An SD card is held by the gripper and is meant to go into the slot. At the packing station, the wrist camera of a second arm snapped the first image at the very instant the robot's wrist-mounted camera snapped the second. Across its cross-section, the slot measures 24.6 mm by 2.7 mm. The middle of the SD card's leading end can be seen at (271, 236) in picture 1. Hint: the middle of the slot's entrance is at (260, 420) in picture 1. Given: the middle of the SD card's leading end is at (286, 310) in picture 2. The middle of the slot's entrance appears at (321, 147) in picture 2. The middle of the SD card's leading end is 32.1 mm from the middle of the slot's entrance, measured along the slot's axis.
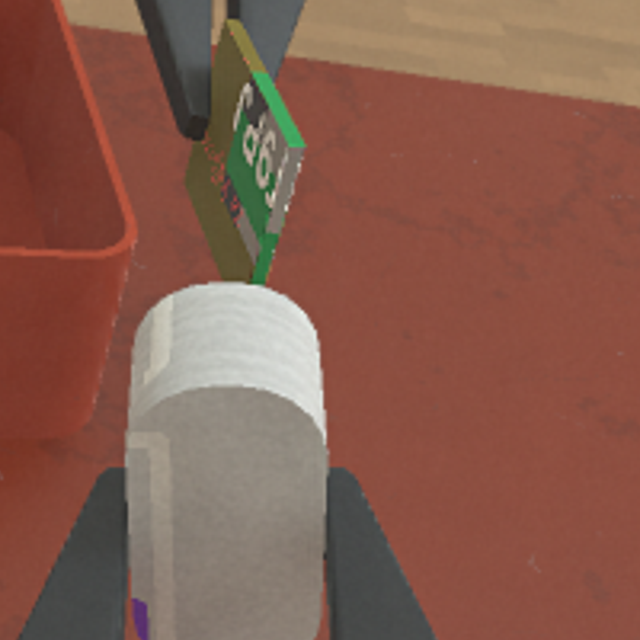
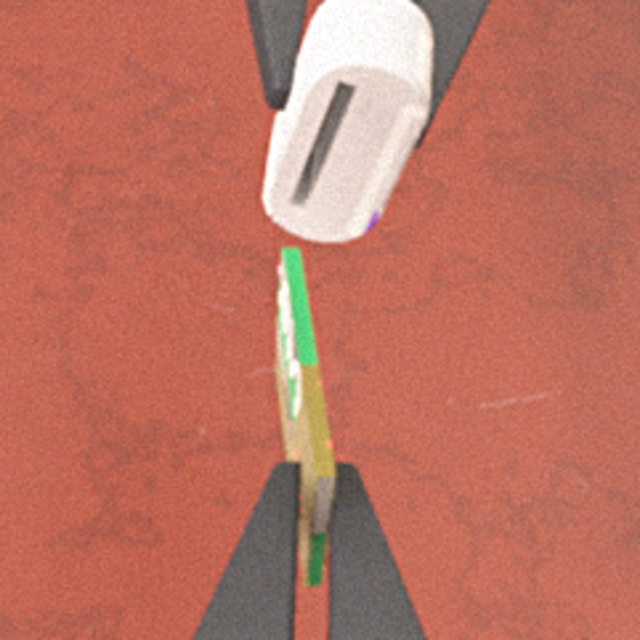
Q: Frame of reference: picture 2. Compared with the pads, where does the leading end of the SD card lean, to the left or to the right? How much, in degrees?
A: left, 9°

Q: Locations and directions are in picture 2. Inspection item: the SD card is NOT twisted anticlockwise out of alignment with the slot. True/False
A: False

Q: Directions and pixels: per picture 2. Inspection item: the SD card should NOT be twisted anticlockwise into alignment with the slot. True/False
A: True

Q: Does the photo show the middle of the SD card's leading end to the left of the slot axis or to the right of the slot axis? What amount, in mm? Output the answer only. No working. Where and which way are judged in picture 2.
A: left, 1.7 mm

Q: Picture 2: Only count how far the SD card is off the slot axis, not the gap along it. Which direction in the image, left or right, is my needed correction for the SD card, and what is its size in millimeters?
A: Right, 1.7 mm

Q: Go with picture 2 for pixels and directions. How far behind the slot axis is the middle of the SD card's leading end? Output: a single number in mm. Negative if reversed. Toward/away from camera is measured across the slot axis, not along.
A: -0.8

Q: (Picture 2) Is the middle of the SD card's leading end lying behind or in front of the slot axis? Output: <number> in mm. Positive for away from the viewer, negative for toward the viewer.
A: -0.8

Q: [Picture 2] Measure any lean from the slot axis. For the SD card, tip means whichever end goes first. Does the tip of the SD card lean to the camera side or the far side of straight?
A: It leans to the camera side, by 2°.

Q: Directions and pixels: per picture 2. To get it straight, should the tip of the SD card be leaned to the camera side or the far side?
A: Lean it 2° to the far side.

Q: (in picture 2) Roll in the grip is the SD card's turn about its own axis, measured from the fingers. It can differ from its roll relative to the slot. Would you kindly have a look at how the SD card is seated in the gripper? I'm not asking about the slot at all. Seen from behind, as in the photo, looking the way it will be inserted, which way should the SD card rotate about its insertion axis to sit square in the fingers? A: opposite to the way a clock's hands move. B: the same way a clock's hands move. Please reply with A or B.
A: A

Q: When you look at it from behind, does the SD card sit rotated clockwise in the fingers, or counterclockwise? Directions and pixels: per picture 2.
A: clockwise

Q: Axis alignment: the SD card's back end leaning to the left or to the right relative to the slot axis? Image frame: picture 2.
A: right

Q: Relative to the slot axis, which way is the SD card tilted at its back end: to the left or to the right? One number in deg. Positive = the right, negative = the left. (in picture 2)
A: 13
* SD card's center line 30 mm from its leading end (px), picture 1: (213, 109)
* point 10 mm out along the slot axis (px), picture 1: (258, 358)
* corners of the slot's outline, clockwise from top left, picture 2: (338, 80), (357, 86), (306, 208), (288, 204)
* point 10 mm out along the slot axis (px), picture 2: (315, 196)
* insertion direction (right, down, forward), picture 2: [0.10, -0.73, 0.68]
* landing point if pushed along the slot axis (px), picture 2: (310, 141)
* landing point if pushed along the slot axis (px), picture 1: (279, 416)

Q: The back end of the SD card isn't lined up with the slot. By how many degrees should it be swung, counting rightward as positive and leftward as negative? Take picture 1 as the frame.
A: +13°

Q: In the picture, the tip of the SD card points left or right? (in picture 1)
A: right
